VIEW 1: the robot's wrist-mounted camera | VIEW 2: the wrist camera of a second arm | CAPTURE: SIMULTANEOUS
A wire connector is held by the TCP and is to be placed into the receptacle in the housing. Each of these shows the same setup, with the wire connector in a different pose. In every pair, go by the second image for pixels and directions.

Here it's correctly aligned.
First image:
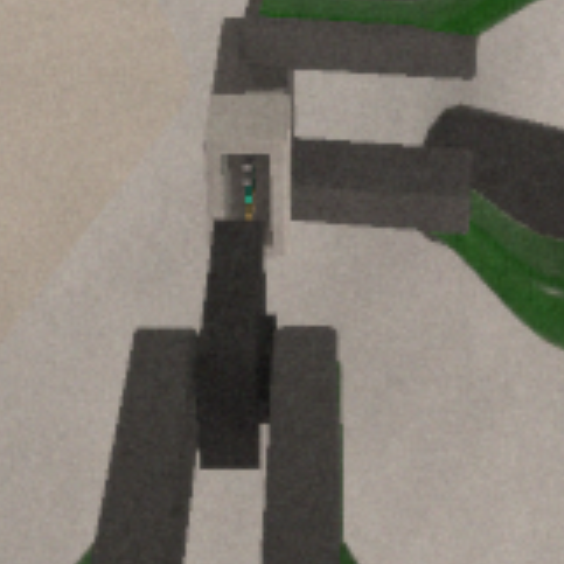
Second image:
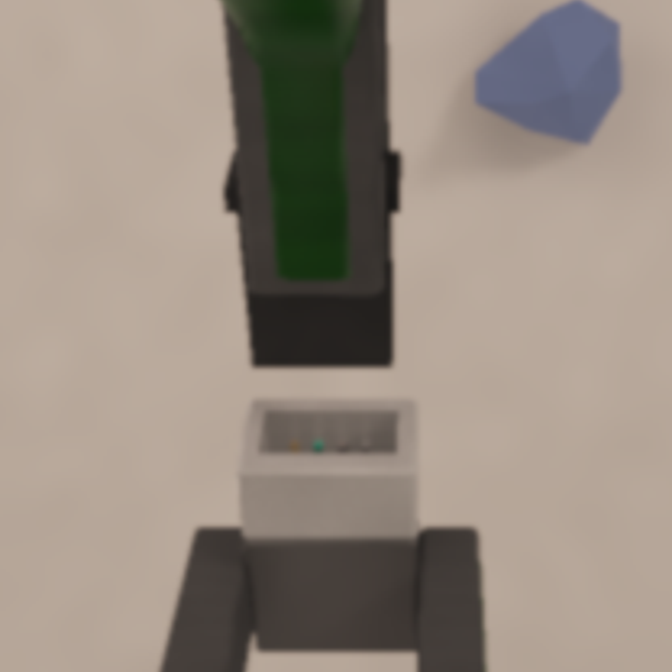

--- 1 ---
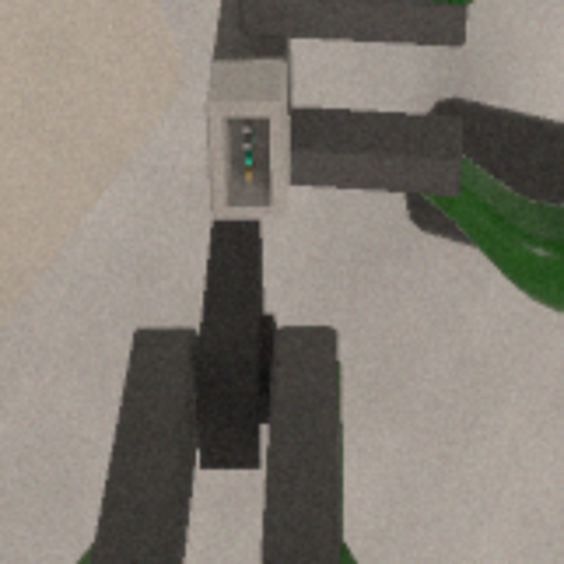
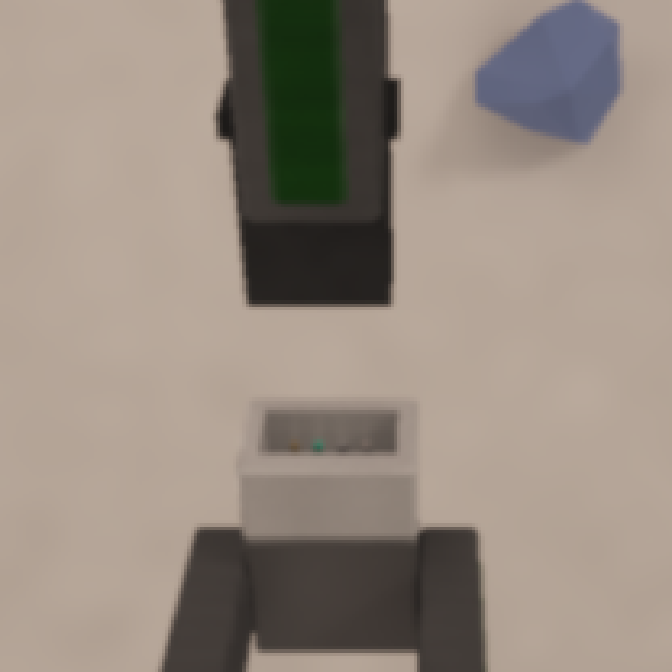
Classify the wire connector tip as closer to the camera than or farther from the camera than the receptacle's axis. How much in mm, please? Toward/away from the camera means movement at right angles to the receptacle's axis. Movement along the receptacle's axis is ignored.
0.1 mm closer

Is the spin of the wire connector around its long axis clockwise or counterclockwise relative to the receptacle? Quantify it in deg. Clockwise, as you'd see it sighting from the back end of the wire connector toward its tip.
0.0°

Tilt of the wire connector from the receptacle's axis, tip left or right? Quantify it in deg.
0.1° right

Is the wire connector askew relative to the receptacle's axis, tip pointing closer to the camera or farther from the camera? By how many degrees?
0.4° farther

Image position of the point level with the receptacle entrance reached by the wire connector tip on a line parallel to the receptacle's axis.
(330, 432)

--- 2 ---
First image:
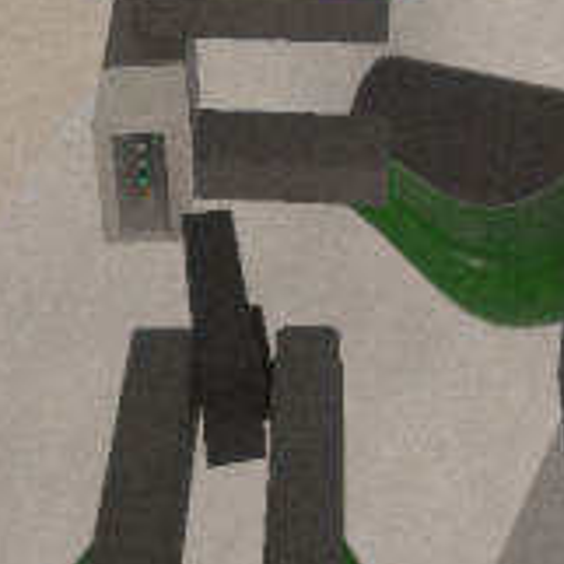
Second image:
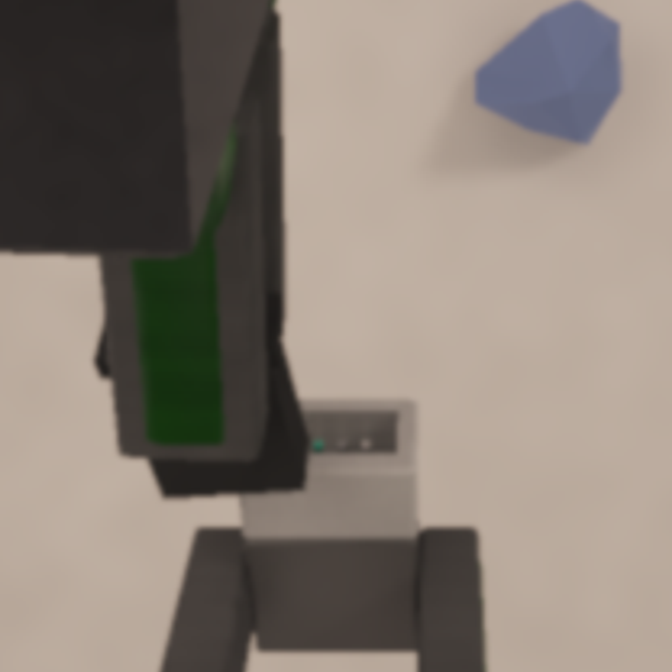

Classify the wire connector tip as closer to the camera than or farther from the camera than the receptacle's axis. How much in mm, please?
4.7 mm closer

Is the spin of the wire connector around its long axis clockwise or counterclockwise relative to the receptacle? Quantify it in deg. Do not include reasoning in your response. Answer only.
0.0°

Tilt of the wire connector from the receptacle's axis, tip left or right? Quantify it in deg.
7.0° right

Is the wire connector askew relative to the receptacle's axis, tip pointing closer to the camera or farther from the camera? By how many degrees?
7.3° farther

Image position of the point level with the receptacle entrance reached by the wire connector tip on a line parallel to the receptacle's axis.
(240, 488)

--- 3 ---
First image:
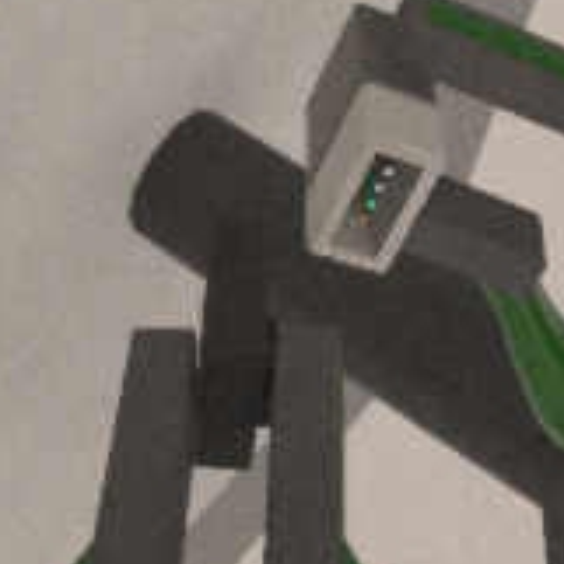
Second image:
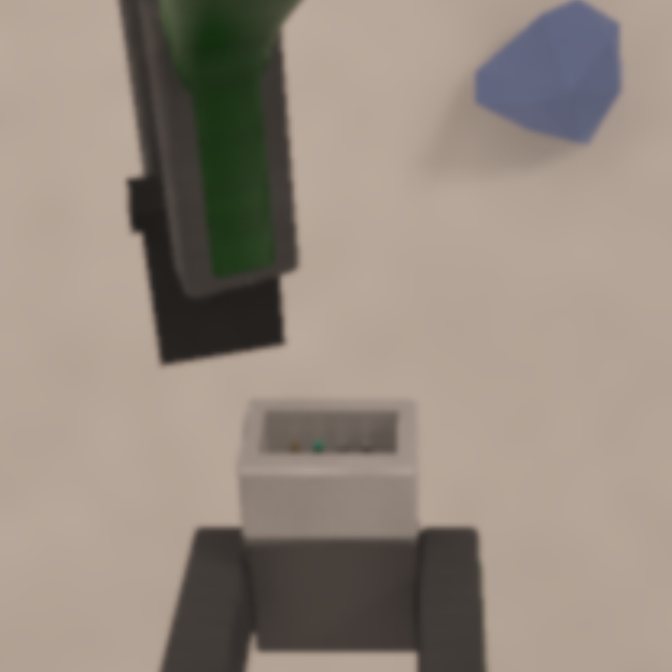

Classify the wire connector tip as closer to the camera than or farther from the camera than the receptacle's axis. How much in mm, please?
11.8 mm farther

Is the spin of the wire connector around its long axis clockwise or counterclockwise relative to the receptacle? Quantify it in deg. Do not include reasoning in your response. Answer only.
14.1° counterclockwise

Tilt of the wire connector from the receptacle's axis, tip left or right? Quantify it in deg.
0.3° left

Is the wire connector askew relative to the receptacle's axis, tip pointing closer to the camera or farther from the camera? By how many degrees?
1.7° farther

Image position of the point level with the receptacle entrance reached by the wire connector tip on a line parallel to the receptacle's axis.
(222, 347)

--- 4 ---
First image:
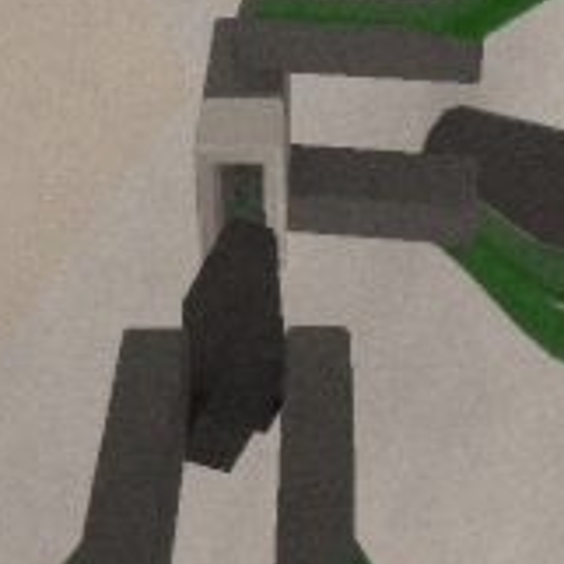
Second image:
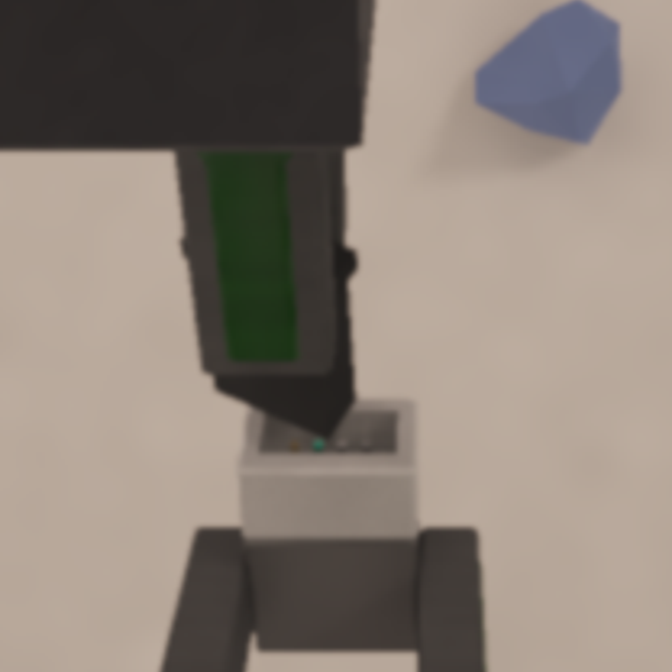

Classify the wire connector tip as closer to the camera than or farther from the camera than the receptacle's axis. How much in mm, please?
1.5 mm farther

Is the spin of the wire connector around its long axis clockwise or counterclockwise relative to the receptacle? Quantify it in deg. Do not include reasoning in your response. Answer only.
26.9° clockwise

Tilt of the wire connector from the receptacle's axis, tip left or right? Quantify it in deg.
1.2° right

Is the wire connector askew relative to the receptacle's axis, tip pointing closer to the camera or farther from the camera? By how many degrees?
5.7° farther

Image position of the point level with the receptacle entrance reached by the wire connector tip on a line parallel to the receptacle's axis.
(287, 422)
